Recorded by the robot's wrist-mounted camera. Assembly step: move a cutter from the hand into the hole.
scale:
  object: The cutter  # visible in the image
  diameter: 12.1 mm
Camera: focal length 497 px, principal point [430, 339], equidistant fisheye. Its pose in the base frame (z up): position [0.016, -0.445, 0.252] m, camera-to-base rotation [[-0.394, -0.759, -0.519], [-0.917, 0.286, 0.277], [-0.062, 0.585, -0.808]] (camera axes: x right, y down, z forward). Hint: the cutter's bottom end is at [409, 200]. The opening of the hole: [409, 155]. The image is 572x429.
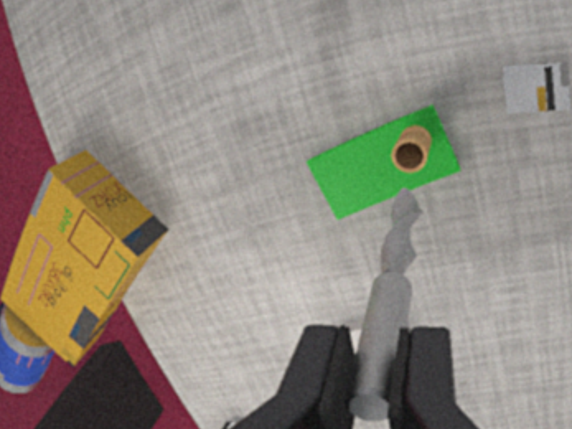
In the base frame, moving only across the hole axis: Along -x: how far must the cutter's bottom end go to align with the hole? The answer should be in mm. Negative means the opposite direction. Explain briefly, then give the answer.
Move right ≈ -6.1 mm, along [-0.67, -0.74, 0.00]
Move farther from the camera ≈ -9.8 mm, along [-0.74, 0.67, 0.00]
x: -6.1 × -0.67 + -9.8 × -0.74 = 11.3 mm
Final answer: -11.3
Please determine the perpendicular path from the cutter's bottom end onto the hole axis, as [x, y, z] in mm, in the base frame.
[11.4, -2.0, 0.0]
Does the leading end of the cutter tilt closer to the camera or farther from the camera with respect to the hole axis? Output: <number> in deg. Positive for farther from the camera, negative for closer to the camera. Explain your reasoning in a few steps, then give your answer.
Leading end at [409, 200]
50 mm back along its center line: [395, 270]
If it were straight, that would be at [393, 255]
The difference has a component of 13.8 px farther from the camera
At about 2.83 px/mm, that's 13.8 / 2.83 = 4.9 mm
Its back end leans asin(4.9 / 50) = 6° that way, so its leading end points closer to the camera
Final answer: -6
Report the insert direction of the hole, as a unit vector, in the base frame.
[0.00, 0.00, -1.00]
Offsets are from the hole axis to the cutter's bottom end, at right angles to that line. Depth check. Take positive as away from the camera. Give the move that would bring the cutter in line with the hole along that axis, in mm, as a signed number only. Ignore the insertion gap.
-9.8
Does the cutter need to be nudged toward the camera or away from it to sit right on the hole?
Toward it
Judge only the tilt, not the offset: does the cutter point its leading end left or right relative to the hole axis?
Left
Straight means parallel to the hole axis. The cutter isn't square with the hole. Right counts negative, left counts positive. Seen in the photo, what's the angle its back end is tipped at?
-2°
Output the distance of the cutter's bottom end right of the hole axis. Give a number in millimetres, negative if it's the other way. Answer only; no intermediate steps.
6.1
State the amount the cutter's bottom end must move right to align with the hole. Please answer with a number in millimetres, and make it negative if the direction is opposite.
-6.1
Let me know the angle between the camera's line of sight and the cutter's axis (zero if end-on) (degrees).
26 degrees
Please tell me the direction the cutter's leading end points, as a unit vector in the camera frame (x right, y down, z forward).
[0.05, -0.67, 0.74]
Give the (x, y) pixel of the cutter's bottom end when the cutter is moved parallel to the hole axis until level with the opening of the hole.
[415, 179]
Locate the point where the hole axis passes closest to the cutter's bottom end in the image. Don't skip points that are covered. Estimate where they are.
[402, 173]
